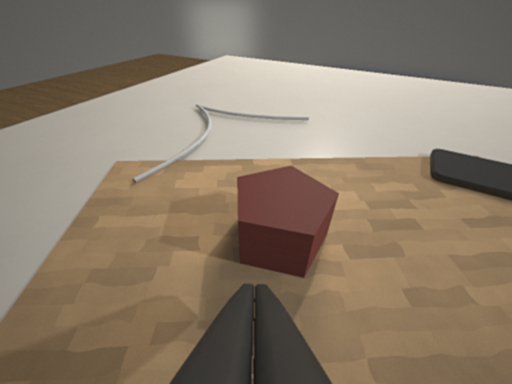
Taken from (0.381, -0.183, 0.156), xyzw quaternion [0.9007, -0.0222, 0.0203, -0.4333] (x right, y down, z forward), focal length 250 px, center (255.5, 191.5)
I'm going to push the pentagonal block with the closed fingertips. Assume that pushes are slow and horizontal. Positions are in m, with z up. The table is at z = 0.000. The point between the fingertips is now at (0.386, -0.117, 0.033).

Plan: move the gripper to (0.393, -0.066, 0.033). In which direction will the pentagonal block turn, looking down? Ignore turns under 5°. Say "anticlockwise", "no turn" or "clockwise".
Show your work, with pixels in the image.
The push goes from (254, 297) to (260, 225).
In the image, it goes mostly up.
The center of mass is at (281, 217). Projected to the push's height, it's at (282, 207).
The push's line passes left of the center of mass.
Pushing up, left of the center of mass, turns it clockwise.
Answer: clockwise
